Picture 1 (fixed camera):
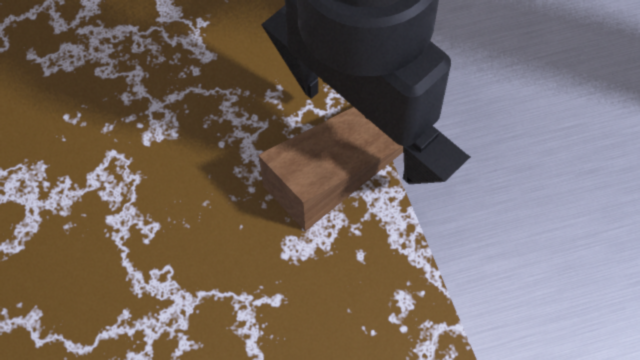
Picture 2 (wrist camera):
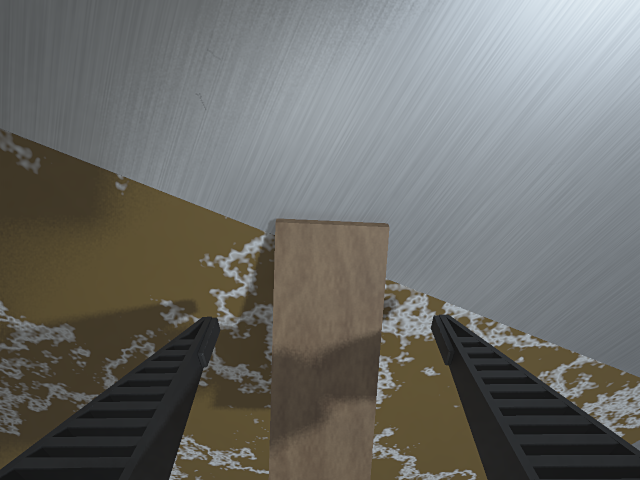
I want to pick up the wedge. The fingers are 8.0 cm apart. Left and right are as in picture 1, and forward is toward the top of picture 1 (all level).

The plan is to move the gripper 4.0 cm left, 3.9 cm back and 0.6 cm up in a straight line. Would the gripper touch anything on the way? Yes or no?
No
